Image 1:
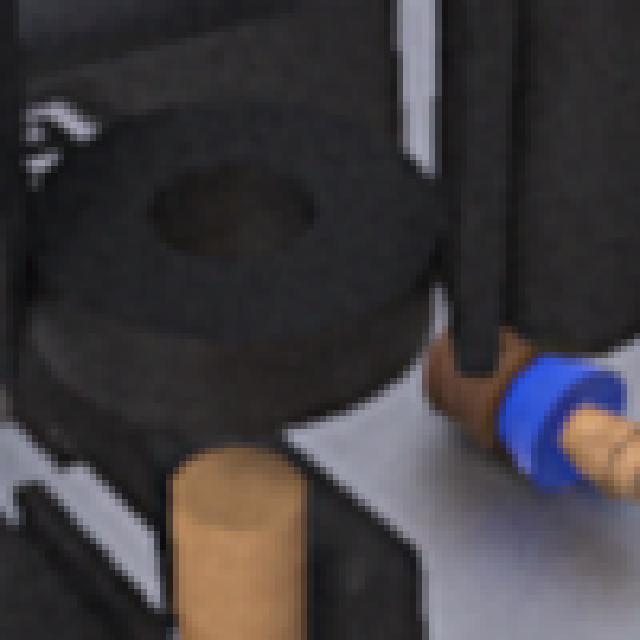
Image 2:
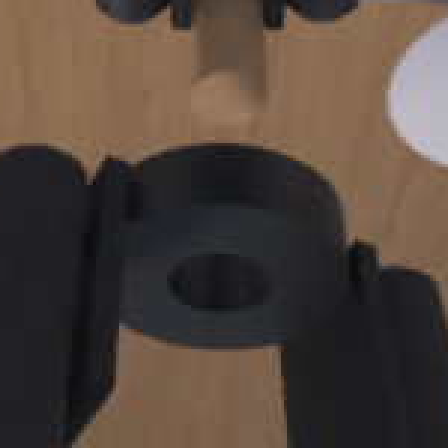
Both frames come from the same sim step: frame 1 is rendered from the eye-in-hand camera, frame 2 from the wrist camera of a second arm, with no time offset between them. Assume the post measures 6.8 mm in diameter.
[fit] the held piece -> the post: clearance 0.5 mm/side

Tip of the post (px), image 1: [238, 488]
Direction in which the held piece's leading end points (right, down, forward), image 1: [0.03, 0.81, 0.59]
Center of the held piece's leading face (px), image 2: [222, 220]
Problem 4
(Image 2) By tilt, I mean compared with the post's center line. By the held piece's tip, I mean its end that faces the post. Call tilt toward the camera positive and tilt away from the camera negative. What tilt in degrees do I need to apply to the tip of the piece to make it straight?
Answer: -4°
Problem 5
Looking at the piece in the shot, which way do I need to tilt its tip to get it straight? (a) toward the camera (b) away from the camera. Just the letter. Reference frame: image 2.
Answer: b
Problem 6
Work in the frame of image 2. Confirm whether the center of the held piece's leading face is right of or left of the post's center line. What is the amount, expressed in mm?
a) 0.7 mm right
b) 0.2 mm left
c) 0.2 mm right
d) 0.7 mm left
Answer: d
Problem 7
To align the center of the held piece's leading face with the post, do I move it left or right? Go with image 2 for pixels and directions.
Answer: Right
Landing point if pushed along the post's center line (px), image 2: [221, 110]
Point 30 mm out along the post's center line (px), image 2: [234, 425]
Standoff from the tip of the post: 12.3 mm
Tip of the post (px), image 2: [229, 99]
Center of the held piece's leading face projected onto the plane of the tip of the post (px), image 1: [238, 506]
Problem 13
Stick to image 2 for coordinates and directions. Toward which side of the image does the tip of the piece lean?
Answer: Right
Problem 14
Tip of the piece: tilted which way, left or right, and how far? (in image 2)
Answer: 2° to the right
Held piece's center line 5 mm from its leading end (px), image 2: [220, 275]
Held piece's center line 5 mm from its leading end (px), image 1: [232, 222]
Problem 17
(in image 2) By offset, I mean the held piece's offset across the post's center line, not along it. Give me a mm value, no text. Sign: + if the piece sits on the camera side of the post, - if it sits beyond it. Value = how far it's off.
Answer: -1.4
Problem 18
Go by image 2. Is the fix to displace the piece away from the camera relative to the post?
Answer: No
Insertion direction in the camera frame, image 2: [-0.02, -0.60, 0.80]
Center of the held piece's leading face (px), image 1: [234, 307]
